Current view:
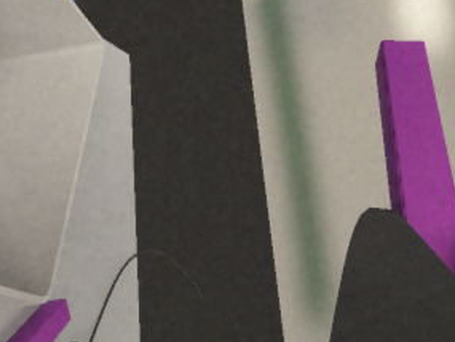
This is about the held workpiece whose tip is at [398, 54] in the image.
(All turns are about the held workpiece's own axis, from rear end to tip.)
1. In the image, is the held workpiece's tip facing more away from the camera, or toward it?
Away
